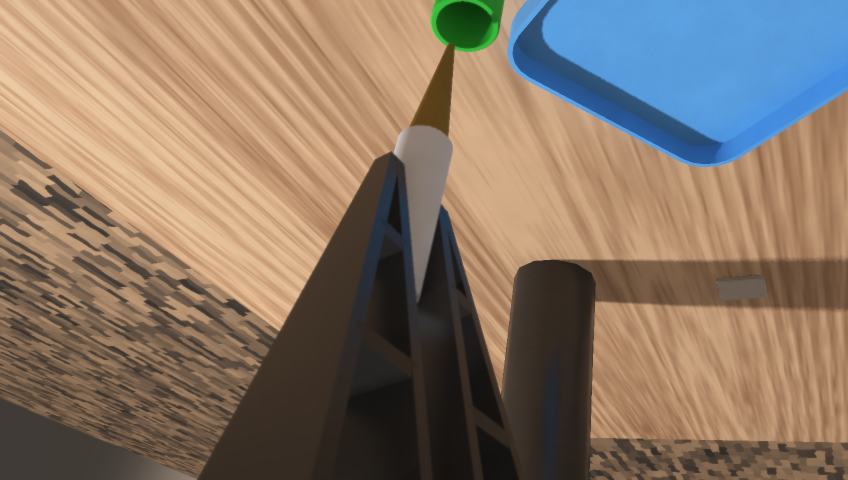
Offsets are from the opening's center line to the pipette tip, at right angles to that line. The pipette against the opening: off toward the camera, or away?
away

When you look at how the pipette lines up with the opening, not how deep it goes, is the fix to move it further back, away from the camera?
No

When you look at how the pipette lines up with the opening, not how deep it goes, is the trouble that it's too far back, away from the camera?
Yes

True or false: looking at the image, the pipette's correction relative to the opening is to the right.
True

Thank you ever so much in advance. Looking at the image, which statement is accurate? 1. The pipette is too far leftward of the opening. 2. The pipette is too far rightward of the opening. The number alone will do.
1
